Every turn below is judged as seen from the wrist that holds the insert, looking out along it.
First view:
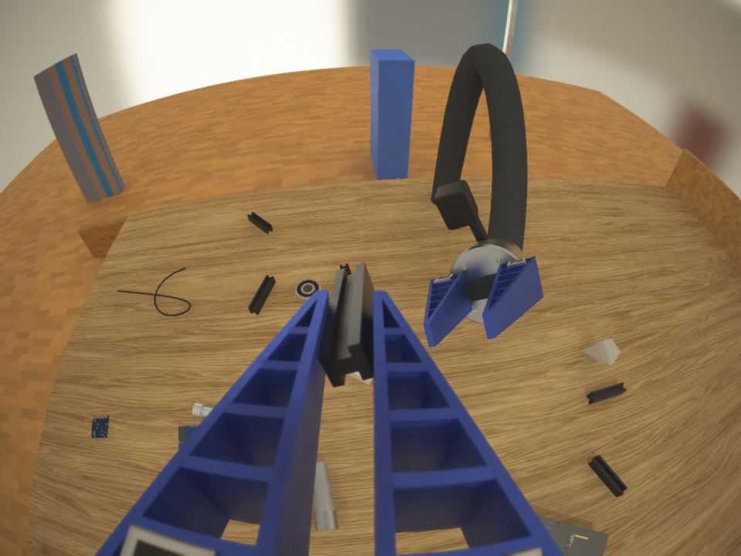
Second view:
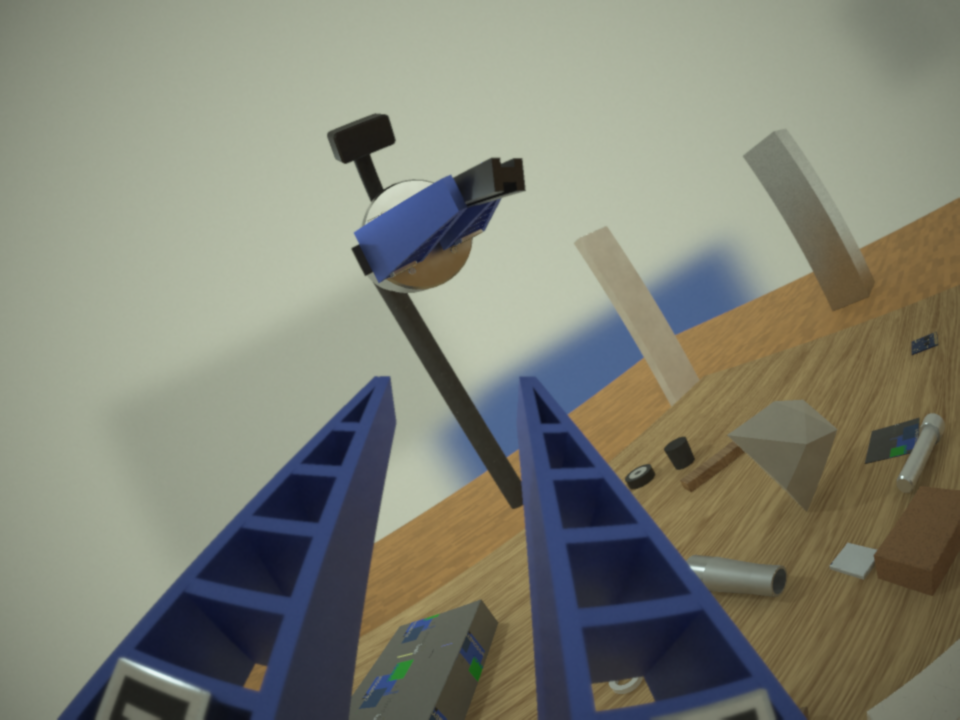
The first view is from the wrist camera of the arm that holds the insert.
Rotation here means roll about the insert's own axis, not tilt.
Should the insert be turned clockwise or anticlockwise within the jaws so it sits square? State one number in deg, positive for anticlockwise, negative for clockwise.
-19
